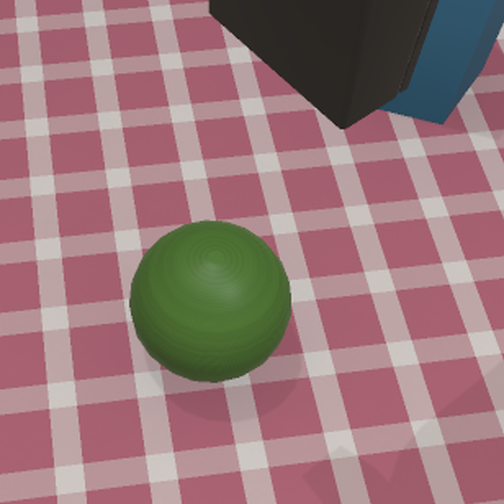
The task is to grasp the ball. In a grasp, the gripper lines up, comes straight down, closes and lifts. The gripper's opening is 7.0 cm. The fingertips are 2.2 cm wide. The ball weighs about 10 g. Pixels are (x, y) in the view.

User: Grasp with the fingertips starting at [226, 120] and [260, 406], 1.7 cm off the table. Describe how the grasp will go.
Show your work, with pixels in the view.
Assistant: Way in: clear.
The fingers overlap it by 1.5 cm from their tips.
Width at the pads: 3.1 cm
Once gripped, the pads press on it about 10° from head-on.
Weight: about 10 g
Center of mass: [210, 301], 0.6 cm horizontally from the middle of where it's gripped
The pads can hold that.
Answer: It's held firmly, and lifts cleanly.
